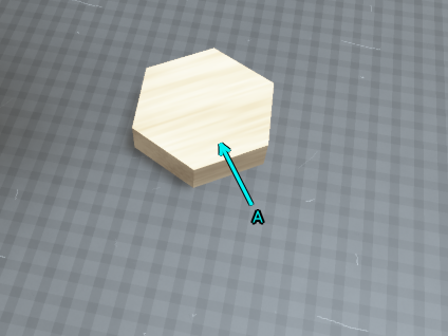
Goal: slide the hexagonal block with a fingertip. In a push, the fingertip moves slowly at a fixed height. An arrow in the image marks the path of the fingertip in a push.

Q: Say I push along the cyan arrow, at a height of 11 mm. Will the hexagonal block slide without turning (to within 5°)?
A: Yes.
